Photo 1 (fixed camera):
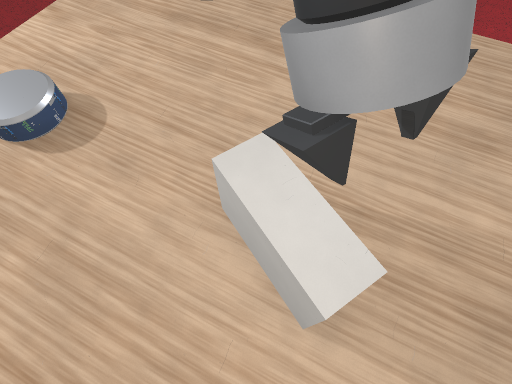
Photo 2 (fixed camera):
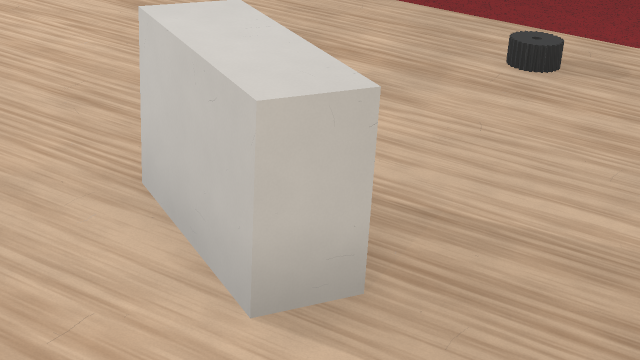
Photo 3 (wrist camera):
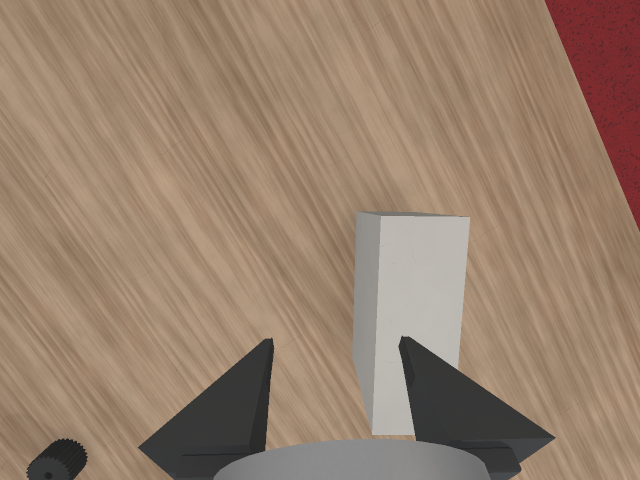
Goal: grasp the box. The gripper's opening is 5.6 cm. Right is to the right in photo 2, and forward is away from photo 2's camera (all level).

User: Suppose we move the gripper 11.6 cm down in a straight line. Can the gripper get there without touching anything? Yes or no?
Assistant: No
